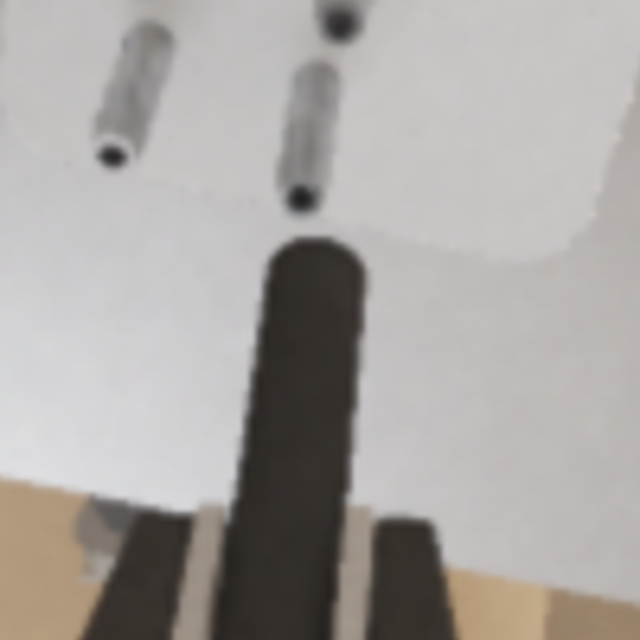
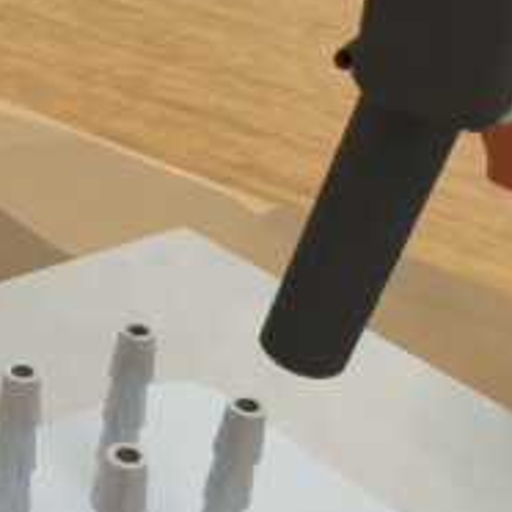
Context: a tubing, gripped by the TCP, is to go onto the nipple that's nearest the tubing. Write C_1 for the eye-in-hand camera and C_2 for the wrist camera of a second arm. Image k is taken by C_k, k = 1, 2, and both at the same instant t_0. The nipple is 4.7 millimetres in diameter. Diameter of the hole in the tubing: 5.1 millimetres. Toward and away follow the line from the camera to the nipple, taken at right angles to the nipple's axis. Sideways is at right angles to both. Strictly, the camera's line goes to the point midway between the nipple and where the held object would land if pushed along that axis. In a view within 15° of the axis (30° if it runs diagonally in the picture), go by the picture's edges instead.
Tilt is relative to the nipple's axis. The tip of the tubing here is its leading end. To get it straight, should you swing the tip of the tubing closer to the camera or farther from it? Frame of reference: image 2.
closer
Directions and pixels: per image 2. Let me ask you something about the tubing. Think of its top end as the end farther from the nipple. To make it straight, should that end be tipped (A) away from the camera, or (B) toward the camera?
A
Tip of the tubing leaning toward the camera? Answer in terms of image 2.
No
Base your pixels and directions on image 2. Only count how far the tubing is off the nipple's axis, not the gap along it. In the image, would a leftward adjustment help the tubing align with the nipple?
Yes
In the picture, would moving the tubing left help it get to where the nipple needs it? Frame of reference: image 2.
Yes
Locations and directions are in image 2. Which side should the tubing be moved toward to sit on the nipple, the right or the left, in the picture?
left
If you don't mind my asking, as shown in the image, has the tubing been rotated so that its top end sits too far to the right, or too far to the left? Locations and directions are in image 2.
Its top end sits 8.0° too far to the right.
